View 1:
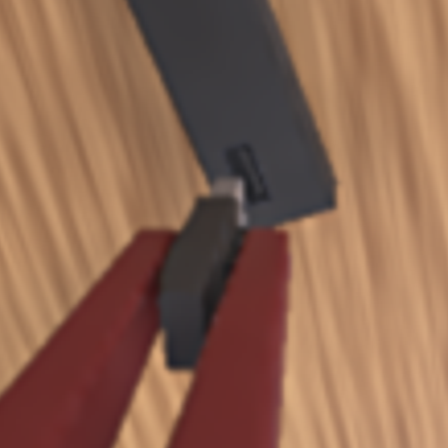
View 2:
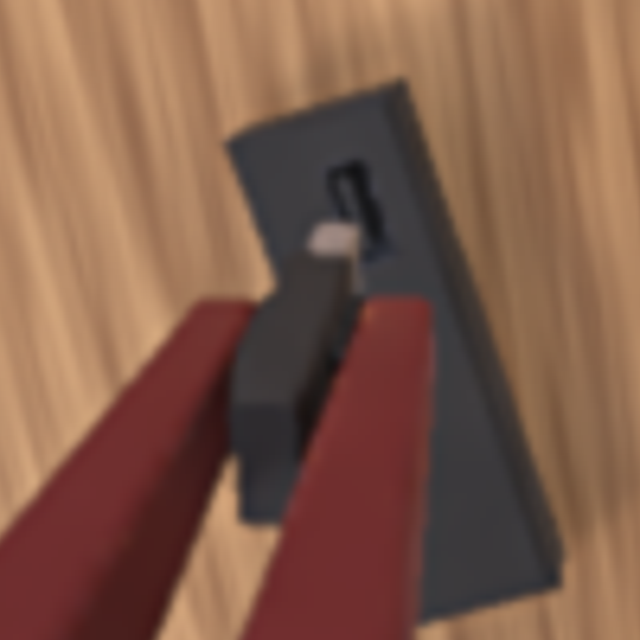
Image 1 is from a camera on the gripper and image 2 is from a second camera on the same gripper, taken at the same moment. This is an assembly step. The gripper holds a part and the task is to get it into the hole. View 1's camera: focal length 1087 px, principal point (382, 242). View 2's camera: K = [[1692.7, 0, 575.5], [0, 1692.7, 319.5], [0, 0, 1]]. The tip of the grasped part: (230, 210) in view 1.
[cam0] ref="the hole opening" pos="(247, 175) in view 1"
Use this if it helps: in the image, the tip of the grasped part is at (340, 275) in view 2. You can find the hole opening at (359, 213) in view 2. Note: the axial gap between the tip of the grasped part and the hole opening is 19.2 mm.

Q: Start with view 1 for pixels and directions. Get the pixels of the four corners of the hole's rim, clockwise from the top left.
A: (222, 150), (247, 143), (271, 199), (246, 206)
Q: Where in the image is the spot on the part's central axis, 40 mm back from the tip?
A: (189, 315)
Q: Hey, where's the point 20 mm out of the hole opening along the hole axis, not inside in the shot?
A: (236, 226)
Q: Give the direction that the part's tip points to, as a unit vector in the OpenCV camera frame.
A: [0.01, -0.39, 0.92]
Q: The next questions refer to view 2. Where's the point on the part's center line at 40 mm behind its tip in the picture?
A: (276, 438)
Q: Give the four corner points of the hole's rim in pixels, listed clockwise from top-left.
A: (323, 170), (362, 158), (396, 255), (357, 266)
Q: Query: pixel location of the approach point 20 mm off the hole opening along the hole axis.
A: (329, 252)
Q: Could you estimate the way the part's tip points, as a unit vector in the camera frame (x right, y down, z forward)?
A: [0.01, -0.39, 0.92]
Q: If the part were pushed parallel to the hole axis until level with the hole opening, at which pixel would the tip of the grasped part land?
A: (368, 235)
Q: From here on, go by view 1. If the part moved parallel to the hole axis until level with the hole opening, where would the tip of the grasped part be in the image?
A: (241, 162)
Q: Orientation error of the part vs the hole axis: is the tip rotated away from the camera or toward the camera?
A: away
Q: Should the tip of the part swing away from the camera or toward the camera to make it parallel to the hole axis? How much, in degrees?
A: toward, 6°
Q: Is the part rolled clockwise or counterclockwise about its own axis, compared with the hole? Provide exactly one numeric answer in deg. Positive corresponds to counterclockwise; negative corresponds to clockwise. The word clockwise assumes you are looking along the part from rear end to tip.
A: -18
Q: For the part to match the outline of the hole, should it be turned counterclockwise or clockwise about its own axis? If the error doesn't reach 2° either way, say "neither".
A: counterclockwise
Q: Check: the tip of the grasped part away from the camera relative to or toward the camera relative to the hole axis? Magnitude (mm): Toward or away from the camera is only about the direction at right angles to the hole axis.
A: toward, 3 mm
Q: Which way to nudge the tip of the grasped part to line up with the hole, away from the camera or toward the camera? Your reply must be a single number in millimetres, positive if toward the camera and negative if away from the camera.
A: -3
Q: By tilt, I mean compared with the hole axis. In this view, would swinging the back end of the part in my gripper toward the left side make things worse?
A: Yes
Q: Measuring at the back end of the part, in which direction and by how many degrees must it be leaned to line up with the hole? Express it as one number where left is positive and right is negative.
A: -3°
